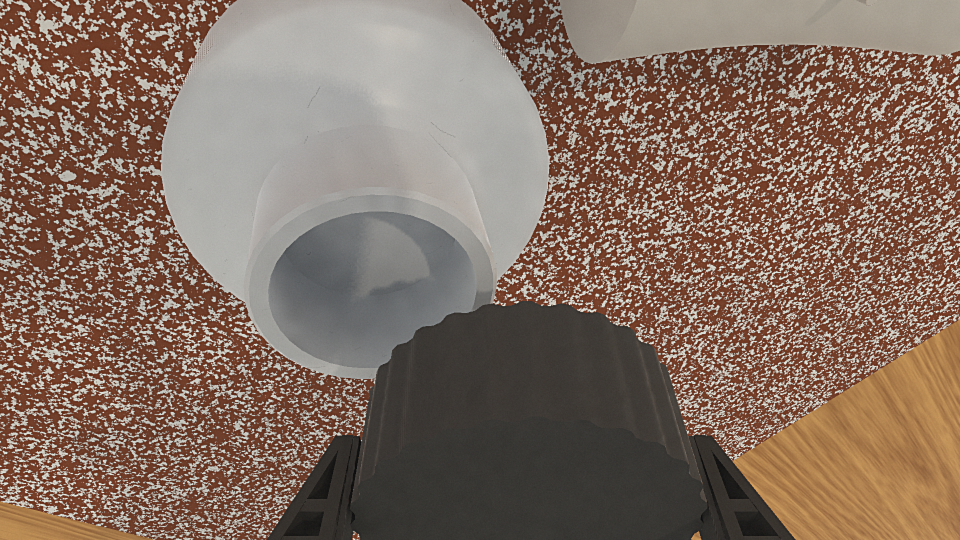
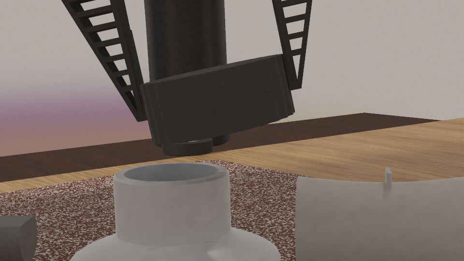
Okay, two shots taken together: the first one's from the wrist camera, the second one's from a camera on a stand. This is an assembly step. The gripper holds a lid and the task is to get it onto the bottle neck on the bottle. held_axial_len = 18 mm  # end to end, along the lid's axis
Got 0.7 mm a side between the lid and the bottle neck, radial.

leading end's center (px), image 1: [520, 412]
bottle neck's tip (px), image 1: [375, 297]
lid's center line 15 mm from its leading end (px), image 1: [525, 504]
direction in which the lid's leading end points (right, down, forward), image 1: [0.00, -0.63, 0.77]
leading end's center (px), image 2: [223, 126]
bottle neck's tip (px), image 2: [171, 171]
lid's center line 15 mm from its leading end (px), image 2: [213, 79]
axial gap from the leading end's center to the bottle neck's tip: 16.2 mm
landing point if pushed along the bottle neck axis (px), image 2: [225, 178]
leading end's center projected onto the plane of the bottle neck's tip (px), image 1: [498, 336]
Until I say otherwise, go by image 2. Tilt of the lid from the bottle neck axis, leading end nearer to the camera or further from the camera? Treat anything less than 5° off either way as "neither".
neither
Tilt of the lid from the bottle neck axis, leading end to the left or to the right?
right
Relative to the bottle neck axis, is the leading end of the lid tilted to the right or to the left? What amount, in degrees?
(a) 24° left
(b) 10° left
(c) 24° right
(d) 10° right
d
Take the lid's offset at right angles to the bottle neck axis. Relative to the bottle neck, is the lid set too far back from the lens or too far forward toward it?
Too far forward toward the lens, 14.6 mm.
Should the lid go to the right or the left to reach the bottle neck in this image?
The left
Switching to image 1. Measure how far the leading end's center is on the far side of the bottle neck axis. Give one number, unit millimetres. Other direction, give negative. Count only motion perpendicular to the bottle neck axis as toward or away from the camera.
13.7
